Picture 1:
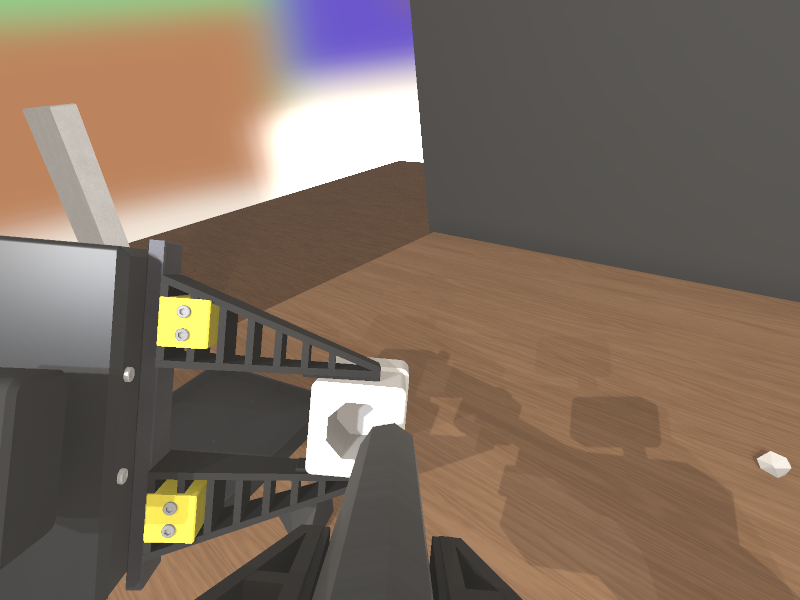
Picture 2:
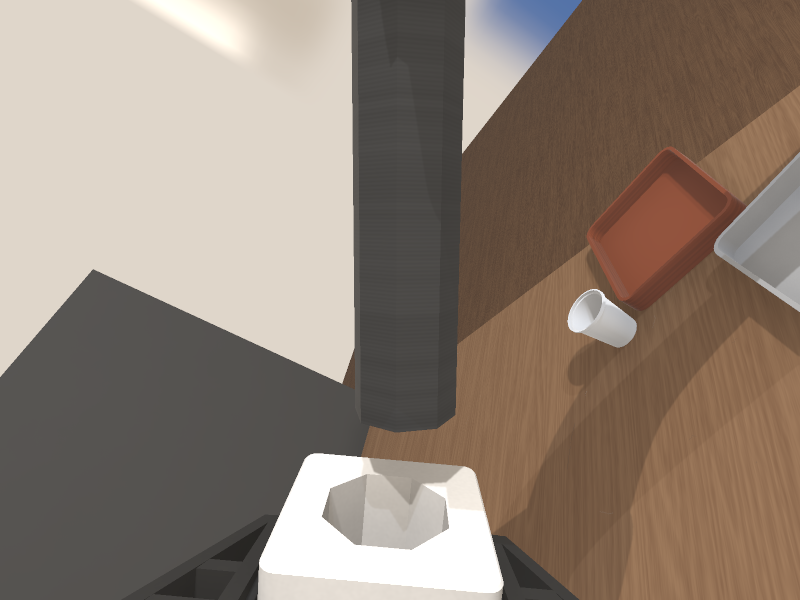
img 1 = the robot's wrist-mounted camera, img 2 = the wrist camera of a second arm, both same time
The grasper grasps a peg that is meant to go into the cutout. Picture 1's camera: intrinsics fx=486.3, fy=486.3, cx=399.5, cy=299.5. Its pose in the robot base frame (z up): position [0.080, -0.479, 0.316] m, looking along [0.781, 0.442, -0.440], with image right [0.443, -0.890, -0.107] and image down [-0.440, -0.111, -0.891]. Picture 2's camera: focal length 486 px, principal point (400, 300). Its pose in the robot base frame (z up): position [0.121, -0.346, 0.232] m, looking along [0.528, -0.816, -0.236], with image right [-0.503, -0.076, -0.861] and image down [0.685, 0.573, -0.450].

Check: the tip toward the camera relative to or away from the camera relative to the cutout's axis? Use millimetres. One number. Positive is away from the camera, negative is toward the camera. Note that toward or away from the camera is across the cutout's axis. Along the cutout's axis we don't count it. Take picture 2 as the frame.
12.3

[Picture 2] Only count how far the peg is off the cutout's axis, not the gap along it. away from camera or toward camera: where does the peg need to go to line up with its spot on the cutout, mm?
toward camera, 12.3 mm
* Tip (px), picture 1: (388, 451)
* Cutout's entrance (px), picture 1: (355, 431)
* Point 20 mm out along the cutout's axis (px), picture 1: (349, 450)
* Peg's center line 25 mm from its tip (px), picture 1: (386, 475)
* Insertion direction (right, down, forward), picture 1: [0.01, -0.04, 1.00]
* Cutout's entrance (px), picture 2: (386, 507)
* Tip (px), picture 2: (404, 411)
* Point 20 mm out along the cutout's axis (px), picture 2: (396, 394)
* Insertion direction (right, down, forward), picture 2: [-0.08, 0.98, 0.16]
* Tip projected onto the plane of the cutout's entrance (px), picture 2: (399, 471)
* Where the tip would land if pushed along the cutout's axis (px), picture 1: (389, 439)
